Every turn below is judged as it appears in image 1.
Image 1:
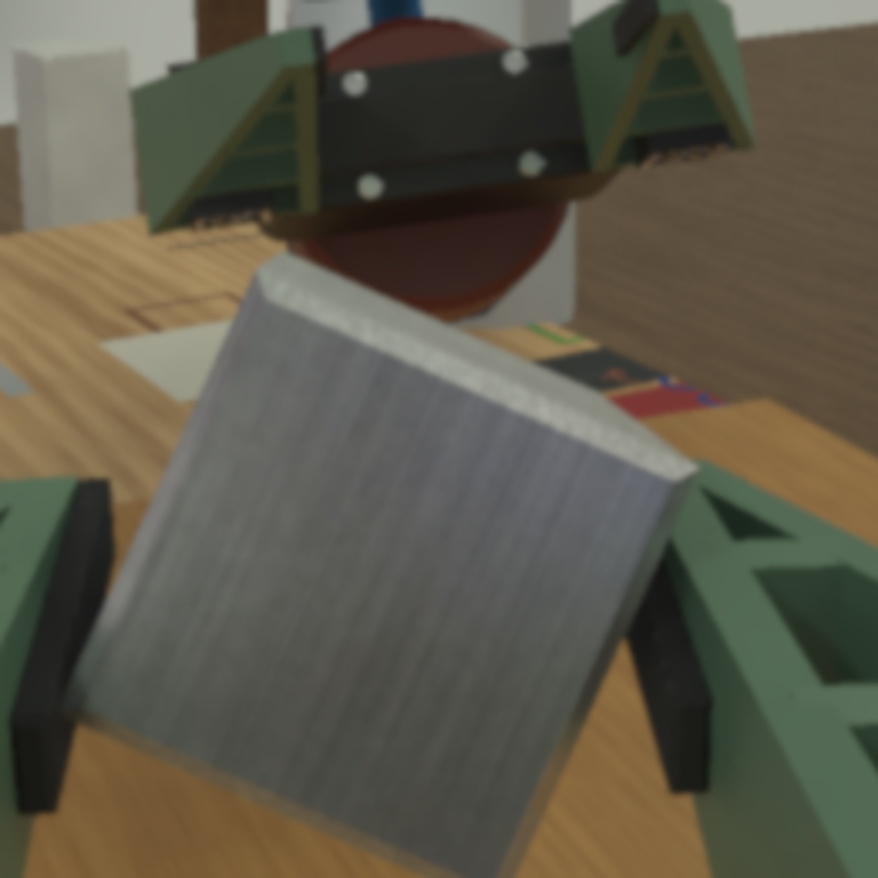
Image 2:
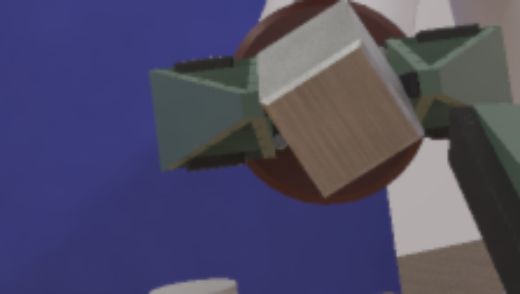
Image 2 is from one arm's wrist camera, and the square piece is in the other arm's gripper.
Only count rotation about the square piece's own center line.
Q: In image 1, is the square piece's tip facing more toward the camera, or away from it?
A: away
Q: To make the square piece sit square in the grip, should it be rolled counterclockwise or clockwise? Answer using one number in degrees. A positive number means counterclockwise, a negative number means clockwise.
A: +26
